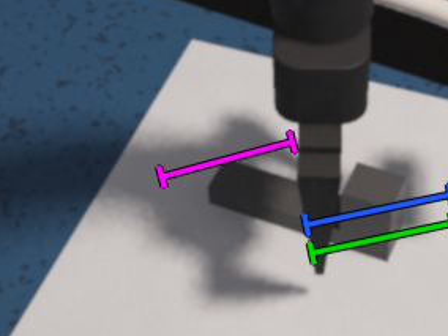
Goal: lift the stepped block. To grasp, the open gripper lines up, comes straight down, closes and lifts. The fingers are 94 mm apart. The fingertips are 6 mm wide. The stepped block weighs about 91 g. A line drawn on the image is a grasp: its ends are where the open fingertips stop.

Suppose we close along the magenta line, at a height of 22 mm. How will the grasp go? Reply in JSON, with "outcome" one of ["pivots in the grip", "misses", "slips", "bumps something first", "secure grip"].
{"outcome": "misses"}
